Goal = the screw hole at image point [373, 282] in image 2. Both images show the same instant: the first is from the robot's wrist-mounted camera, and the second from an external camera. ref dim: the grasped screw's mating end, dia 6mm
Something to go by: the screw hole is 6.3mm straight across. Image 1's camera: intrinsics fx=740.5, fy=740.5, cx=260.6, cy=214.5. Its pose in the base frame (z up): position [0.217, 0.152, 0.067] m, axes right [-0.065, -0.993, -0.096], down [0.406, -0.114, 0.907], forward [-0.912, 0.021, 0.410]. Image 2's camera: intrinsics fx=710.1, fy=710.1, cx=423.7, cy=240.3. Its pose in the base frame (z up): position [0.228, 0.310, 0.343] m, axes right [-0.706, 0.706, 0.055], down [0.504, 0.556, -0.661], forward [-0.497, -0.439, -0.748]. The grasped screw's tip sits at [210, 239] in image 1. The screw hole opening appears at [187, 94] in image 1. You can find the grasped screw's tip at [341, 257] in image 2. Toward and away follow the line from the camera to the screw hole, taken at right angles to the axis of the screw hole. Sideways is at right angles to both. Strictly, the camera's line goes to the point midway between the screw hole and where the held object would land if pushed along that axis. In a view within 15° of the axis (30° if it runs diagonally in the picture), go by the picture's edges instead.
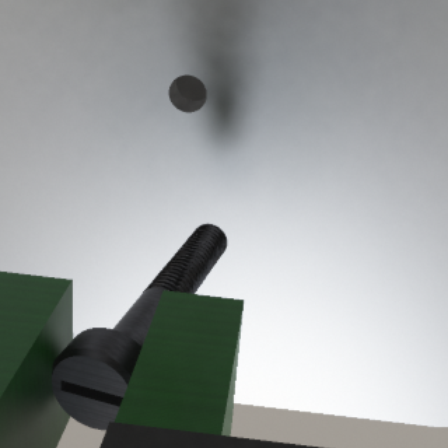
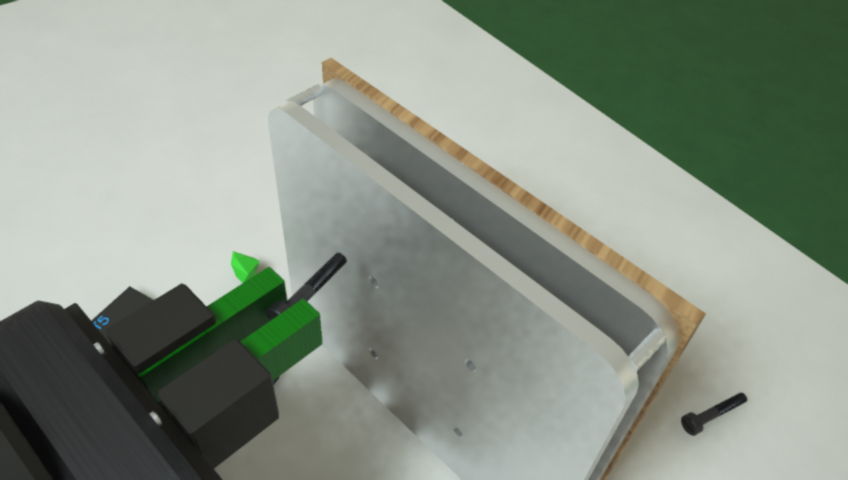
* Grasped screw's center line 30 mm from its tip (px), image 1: [129, 345]
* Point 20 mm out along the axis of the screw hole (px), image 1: [165, 131]
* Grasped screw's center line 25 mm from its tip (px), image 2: [302, 296]
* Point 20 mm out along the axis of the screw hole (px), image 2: [338, 307]
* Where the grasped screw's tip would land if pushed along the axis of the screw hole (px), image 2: [363, 243]
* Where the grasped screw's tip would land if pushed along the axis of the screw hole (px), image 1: [219, 210]

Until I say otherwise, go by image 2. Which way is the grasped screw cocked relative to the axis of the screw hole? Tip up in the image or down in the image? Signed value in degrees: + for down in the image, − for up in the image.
-9

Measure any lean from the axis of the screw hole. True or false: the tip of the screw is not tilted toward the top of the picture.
False

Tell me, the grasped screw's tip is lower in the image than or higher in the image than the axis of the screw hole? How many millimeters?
Higher, 16.1 mm

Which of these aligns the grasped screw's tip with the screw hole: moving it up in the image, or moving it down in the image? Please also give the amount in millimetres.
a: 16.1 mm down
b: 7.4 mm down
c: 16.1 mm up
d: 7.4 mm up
a

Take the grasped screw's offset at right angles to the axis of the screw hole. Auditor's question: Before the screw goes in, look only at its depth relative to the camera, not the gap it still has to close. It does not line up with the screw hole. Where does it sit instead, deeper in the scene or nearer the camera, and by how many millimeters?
Nearer the camera, 13.5 mm

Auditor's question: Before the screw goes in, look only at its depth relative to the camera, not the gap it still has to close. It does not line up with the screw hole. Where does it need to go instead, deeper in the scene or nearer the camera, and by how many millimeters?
Deeper in the scene, 13.5 mm

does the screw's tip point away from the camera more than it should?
yes

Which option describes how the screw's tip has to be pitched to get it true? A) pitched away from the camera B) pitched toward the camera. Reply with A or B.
B

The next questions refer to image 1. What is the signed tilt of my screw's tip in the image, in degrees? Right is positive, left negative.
11°

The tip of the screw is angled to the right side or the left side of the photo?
It is angled to the right side.

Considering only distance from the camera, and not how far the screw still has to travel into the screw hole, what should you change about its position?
Move it closer to the camera

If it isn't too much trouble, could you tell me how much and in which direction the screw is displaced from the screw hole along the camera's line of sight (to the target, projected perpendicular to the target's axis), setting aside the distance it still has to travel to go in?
17.1 mm away from the camera

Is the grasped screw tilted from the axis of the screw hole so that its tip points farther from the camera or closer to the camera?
Closer

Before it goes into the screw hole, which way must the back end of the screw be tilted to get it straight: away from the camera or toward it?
The back end must be tilted 6° toward the camera.
